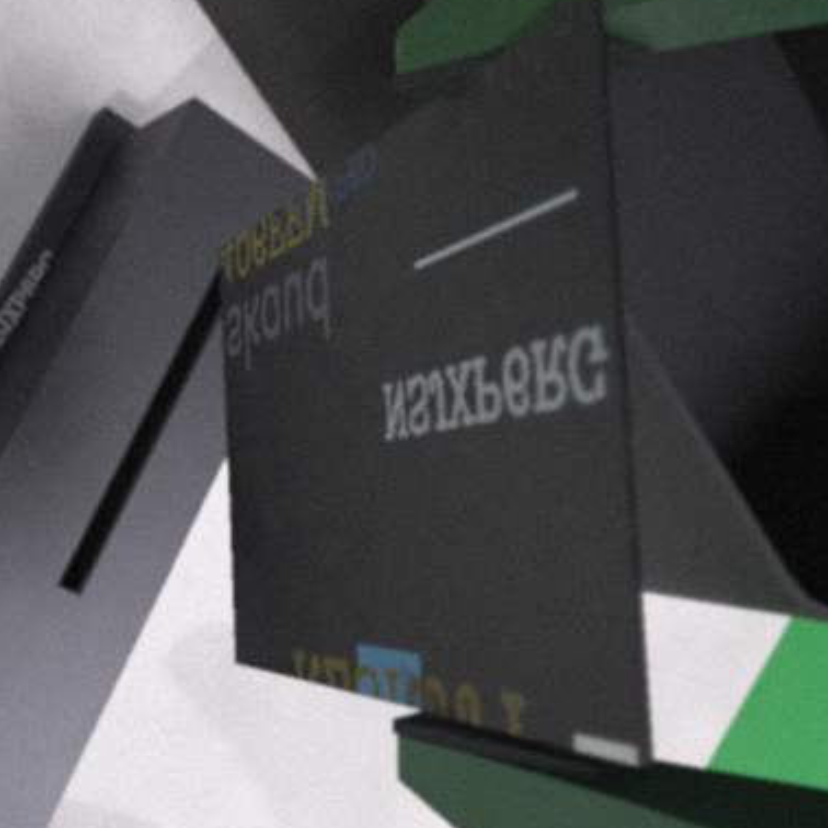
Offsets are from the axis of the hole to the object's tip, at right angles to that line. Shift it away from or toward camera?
Away

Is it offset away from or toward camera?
Toward

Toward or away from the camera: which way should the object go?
Away from the camera

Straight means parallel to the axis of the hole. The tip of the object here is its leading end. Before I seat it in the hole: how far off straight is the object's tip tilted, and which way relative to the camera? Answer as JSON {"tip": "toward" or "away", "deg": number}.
{"tip": "away", "deg": 6}

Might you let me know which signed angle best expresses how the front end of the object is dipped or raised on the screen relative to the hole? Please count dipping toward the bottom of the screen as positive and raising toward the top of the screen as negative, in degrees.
+5°

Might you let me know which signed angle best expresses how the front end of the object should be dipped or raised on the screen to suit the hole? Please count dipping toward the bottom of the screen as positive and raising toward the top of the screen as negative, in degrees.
-5°

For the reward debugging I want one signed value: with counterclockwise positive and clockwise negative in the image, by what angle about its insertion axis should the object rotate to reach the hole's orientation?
-28°

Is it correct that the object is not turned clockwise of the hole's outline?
Yes

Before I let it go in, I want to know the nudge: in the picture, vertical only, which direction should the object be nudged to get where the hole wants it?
Up

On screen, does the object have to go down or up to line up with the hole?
Up

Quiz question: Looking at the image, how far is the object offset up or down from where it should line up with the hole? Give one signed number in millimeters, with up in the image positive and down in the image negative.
-5 mm
